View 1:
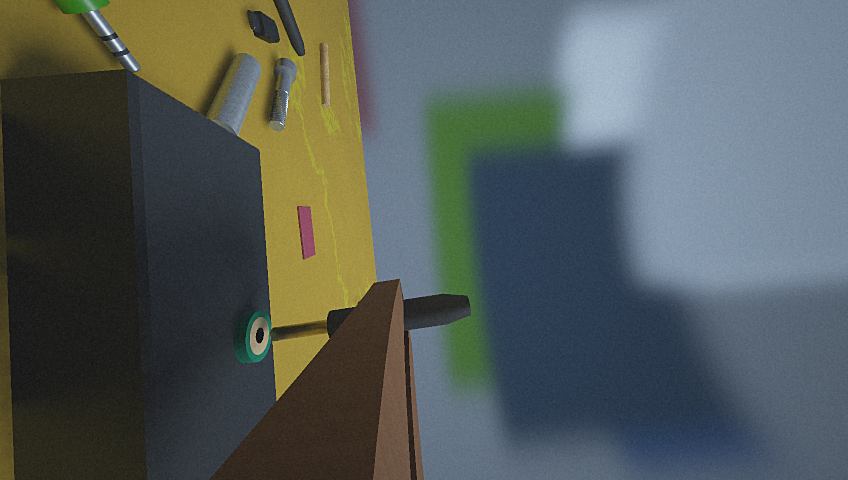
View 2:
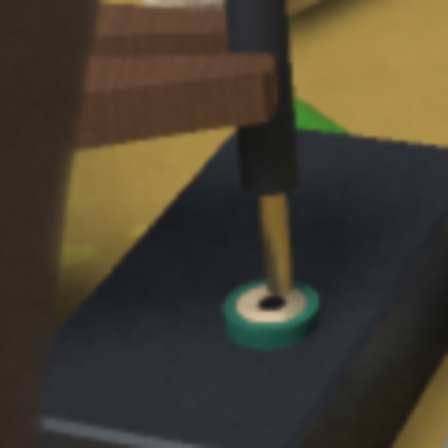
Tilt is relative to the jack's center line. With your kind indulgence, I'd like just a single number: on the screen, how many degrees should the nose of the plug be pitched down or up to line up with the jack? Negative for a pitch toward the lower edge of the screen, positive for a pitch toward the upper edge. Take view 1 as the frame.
+3°
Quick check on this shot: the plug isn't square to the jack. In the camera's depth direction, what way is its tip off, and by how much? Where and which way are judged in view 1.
Away from the camera, 2°
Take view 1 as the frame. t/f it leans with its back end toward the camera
true
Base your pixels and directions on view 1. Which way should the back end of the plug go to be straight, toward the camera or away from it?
Away from the camera, by 2°.
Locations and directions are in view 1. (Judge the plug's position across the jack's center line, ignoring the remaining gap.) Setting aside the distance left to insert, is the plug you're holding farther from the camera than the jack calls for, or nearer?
Farther
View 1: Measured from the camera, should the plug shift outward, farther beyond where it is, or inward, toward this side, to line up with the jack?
Inward
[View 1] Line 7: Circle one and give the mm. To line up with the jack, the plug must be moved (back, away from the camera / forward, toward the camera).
Forward, toward the camera, 1.9 mm
